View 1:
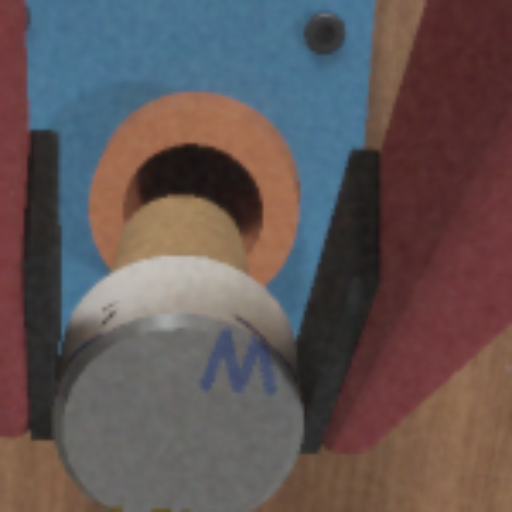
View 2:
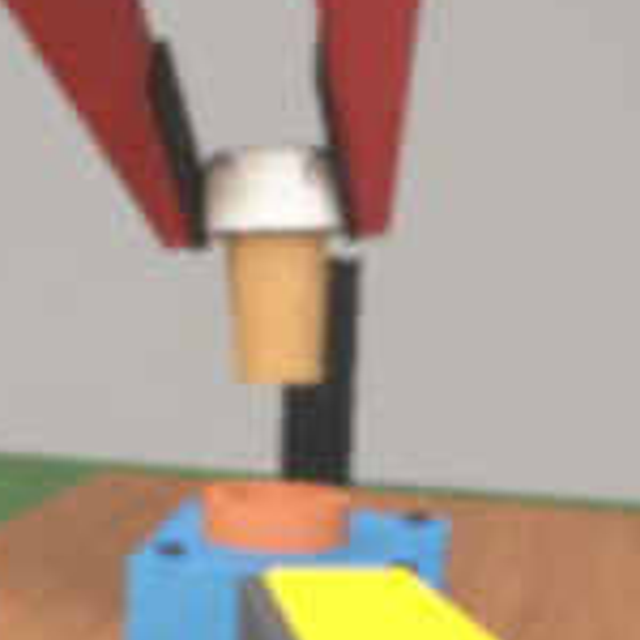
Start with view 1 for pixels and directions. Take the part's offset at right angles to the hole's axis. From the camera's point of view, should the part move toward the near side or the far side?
Toward the far side.
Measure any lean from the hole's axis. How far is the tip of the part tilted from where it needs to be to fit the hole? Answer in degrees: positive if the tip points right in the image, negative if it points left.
-5°
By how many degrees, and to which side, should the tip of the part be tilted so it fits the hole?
5° to the right
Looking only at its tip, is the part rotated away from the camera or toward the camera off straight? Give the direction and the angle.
Toward the camera, 4°
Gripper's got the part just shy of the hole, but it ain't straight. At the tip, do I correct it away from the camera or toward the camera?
Away
